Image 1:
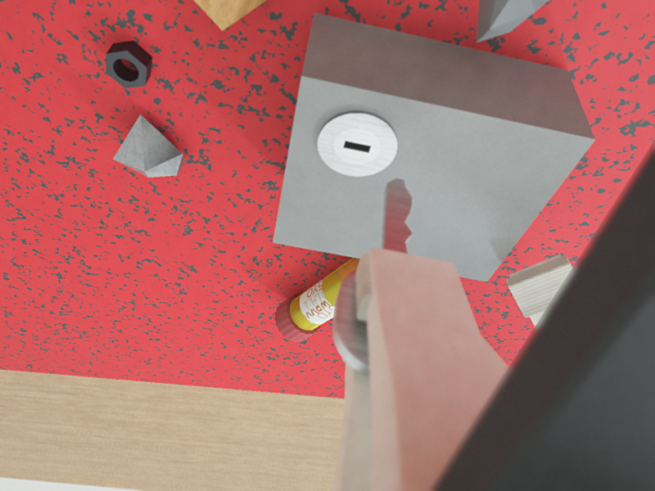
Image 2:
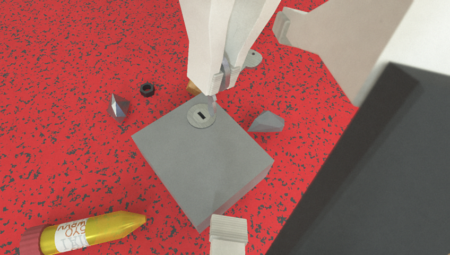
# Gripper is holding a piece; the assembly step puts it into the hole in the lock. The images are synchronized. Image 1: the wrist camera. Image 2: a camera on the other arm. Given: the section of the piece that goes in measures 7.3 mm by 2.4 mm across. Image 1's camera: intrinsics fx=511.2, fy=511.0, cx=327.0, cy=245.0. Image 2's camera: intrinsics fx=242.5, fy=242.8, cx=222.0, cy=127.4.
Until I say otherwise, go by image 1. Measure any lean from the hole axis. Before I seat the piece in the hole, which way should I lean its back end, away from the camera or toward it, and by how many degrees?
Away from the camera, by 3 degrees.

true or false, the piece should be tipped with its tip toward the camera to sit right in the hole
true

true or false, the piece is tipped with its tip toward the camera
false

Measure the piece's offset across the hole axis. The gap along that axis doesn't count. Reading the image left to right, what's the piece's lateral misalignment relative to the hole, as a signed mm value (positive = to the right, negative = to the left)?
+12 mm

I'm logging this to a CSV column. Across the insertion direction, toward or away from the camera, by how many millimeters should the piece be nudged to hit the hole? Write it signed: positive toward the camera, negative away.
2

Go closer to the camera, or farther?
Closer.

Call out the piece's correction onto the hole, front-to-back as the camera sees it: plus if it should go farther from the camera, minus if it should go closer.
-2 mm
